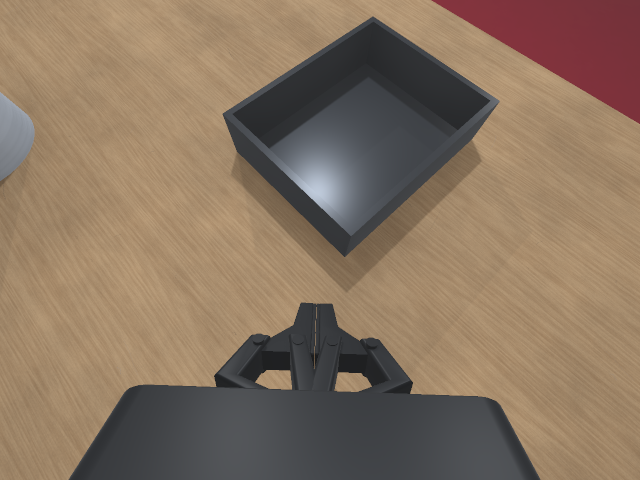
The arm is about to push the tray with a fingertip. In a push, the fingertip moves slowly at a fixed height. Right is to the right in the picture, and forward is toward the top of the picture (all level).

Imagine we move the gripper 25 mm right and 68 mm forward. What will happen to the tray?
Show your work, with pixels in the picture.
The push goes from [316, 311] to [362, 185].
In the picture, it goes mostly up.
The center of mass is at [358, 133]. Projected to the push's height, it's at [362, 117].
The push's line passes right of the center of mass.
Pushing up, right of the center of mass, turns it counterclockwise.
Answer: It slides, and turns counterclockwise by about 5° (seen from above).

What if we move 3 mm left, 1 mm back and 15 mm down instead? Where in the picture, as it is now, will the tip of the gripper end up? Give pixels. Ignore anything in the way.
[310, 317]

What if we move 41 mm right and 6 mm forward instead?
[403, 299]
